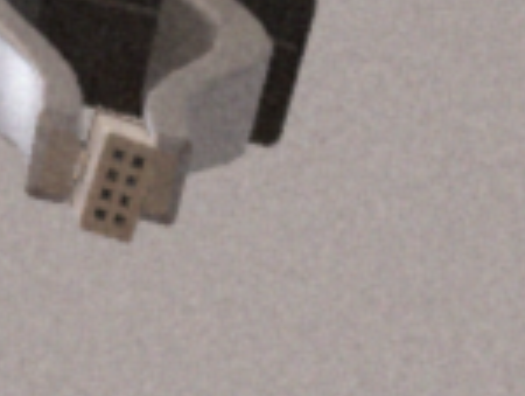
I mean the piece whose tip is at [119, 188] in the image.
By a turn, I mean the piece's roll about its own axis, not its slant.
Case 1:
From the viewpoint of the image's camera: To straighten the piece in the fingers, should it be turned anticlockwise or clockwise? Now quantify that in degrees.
7° anticlockwise
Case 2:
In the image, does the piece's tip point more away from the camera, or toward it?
toward
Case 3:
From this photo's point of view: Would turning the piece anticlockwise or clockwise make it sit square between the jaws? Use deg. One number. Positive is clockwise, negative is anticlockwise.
-7
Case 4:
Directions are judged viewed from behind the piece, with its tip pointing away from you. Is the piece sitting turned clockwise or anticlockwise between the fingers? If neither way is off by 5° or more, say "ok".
anticlockwise
